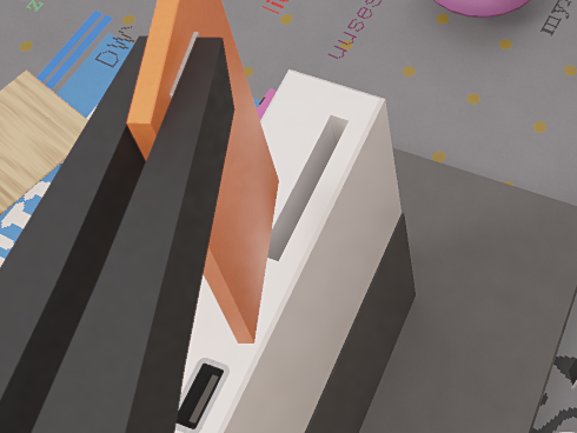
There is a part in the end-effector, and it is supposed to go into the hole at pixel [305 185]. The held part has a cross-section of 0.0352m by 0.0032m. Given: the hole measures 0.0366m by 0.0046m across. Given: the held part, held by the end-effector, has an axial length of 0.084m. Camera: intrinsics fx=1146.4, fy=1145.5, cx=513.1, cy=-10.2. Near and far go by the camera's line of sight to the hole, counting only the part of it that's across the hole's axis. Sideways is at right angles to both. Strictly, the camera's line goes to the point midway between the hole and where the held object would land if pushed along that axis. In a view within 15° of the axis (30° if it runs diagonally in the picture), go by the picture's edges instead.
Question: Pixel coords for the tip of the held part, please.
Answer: (259, 258)
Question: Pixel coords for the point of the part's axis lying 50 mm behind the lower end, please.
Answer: (211, 135)
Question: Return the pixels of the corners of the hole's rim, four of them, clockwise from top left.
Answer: (330, 114), (348, 120), (278, 261), (258, 254)
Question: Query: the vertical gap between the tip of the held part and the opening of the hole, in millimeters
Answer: 9.9 mm
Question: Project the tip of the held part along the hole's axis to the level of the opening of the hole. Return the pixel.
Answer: (267, 278)
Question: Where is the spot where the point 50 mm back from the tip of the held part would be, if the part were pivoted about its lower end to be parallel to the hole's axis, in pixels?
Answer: (211, 135)
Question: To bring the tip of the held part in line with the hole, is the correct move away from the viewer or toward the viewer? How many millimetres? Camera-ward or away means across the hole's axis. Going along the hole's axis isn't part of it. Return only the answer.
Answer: Away, 17.8 mm
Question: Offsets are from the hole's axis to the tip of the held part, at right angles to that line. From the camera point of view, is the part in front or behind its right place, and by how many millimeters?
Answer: In front, 17.8 mm
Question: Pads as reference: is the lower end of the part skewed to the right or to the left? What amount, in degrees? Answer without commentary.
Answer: 0°
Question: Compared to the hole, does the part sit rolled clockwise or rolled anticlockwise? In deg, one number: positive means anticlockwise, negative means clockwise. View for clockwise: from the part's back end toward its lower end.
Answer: +18
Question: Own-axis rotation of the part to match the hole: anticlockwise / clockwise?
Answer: Clockwise
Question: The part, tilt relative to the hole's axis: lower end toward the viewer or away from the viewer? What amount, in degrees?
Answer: 0°
